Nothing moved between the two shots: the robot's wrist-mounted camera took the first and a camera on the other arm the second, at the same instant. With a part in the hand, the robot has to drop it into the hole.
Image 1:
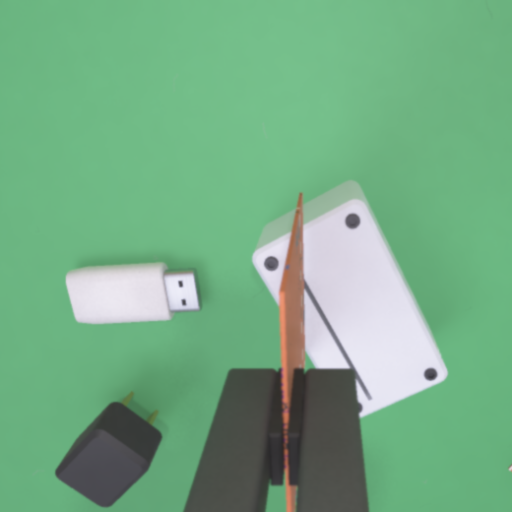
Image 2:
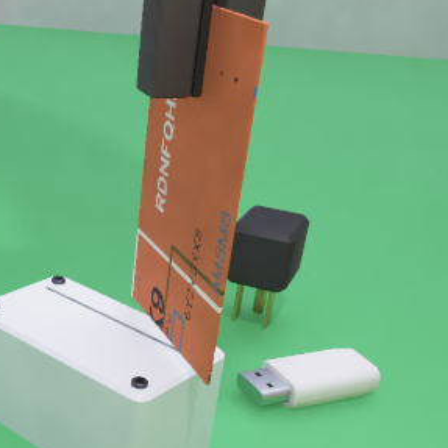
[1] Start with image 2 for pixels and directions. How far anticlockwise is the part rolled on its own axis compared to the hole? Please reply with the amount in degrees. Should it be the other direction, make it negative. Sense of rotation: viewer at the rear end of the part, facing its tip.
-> -28
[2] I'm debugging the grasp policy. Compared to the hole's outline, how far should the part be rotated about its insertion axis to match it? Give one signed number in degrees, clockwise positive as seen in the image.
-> -28°
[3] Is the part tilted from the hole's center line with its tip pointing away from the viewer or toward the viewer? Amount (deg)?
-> 0 degrees
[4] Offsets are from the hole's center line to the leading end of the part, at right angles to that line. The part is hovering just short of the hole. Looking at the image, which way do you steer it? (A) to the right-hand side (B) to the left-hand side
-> B
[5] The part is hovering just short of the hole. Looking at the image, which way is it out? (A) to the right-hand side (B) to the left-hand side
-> A
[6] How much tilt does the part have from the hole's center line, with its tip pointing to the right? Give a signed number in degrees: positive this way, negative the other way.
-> 0
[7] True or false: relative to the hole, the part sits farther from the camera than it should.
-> False
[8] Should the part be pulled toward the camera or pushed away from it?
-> pushed
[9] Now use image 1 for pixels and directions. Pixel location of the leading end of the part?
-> (302, 280)
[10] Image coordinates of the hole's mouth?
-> (334, 336)
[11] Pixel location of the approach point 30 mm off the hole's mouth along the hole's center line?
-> (336, 379)
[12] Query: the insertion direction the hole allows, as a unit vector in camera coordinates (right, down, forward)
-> [0.00, -0.43, 0.90]
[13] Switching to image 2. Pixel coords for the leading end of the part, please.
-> (166, 336)
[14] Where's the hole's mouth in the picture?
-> (108, 317)
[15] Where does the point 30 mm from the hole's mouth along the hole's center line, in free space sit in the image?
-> (116, 222)
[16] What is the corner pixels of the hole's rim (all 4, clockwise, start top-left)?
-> (45, 288), (49, 287), (179, 349), (175, 350)
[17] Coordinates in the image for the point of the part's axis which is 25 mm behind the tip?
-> (176, 254)
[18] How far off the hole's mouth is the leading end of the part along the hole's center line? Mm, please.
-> 3.0 mm
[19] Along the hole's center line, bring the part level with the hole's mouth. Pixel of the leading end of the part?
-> (165, 345)
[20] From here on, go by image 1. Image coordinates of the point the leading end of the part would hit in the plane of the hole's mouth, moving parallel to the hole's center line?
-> (303, 277)
